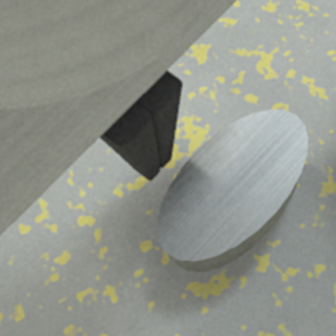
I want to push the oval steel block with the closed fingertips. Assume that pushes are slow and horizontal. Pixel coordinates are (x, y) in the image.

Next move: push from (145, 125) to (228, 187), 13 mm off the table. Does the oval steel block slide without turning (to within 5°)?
Yes.

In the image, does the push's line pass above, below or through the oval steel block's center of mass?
Through it

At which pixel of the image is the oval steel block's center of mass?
(236, 191)

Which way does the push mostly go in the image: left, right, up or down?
right
